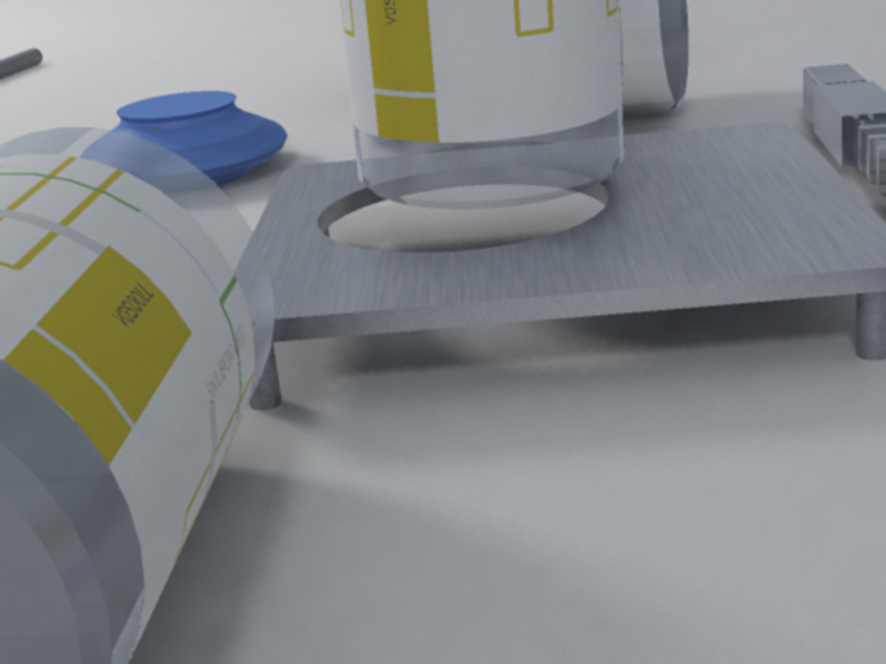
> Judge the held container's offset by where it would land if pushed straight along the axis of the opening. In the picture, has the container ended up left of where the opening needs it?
No
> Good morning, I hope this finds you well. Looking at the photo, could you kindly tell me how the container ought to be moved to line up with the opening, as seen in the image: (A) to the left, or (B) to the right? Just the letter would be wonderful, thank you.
A
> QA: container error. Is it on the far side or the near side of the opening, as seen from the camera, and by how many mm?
Far side, 11.3 mm
